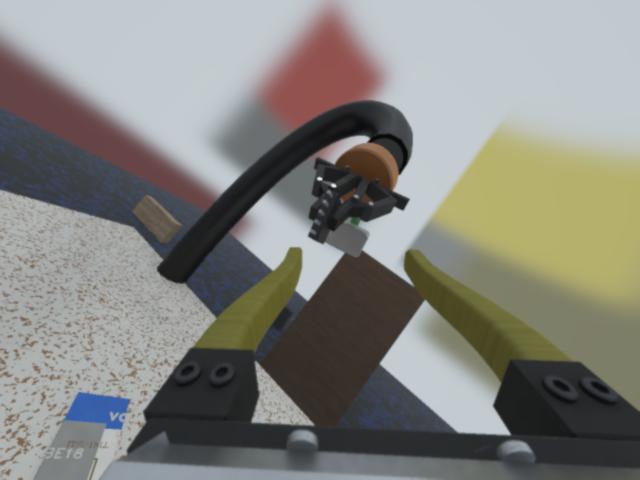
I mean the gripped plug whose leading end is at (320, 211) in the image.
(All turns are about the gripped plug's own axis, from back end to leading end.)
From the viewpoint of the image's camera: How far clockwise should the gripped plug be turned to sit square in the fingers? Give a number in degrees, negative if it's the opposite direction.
5.8
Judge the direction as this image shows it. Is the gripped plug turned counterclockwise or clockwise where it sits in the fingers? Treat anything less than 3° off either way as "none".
Counterclockwise
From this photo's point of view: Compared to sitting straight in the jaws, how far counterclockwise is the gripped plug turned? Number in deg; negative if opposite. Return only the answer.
5.8
